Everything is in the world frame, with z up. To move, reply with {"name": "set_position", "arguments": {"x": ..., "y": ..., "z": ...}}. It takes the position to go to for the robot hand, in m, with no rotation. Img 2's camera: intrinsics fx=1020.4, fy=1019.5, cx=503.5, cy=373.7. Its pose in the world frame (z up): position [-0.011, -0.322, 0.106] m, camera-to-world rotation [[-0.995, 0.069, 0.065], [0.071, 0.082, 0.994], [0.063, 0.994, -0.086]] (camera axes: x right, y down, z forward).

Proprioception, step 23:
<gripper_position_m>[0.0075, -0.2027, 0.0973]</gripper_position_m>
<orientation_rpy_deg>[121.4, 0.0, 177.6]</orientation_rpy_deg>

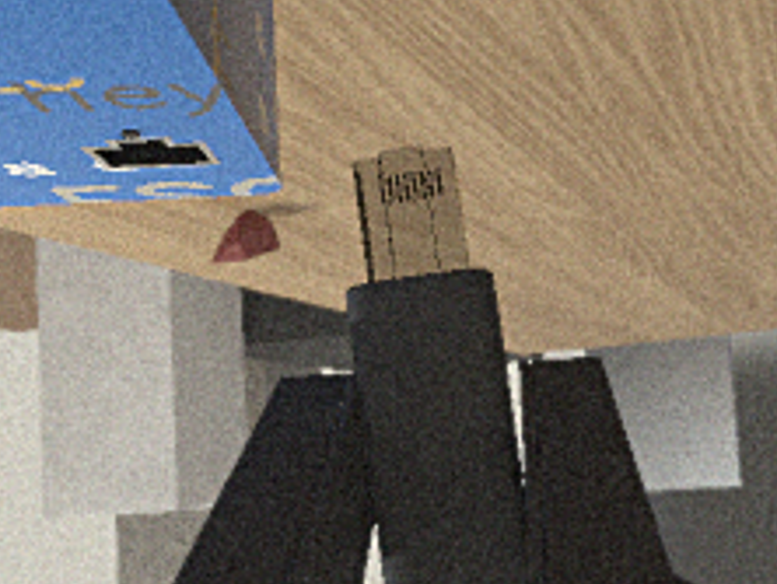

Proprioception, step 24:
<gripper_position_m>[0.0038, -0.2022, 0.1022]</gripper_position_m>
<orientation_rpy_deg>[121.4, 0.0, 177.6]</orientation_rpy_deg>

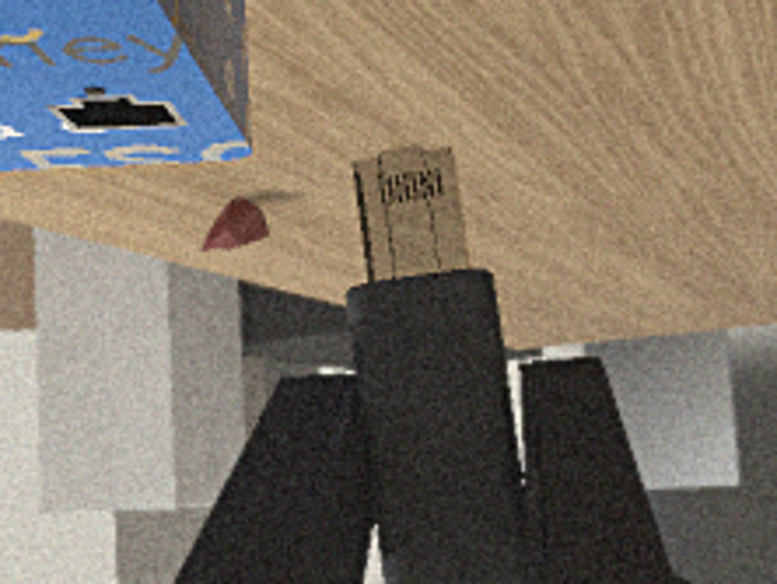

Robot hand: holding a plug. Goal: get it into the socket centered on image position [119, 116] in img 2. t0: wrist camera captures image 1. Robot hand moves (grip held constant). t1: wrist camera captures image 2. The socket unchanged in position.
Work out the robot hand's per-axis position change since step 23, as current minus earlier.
[-0.0037, 0.0005, 0.0049]
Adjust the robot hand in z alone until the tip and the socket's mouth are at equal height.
{"name": "set_position", "arguments": {"x": 0.0038, "y": -0.2022, "z": 0.0956}}
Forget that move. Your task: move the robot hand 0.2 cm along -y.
{"name": "set_position", "arguments": {"x": 0.0038, "y": -0.2042, "z": 0.1022}}
